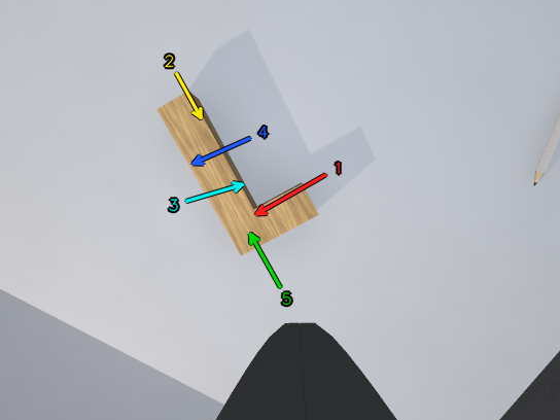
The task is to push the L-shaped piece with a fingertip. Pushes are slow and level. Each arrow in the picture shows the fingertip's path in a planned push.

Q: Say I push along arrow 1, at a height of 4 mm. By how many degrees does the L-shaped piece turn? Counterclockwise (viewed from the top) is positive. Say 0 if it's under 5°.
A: -33
